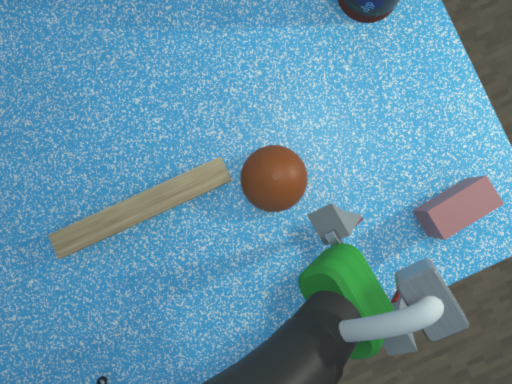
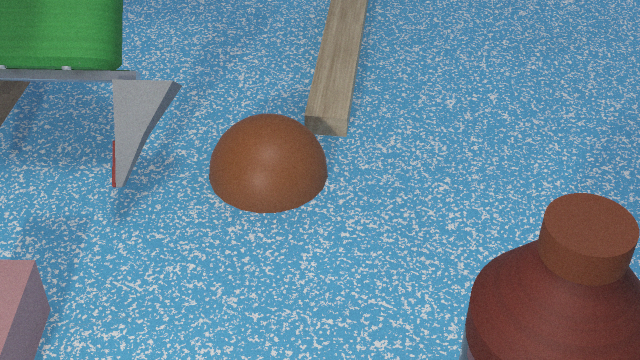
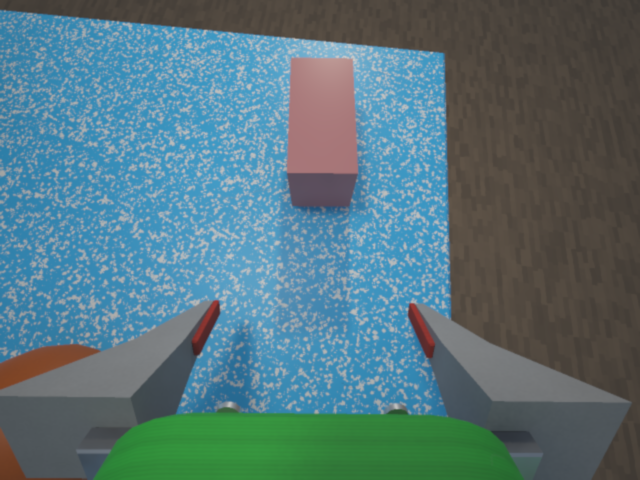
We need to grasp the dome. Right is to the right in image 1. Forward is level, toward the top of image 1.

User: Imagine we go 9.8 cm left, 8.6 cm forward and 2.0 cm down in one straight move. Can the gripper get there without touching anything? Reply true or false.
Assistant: false
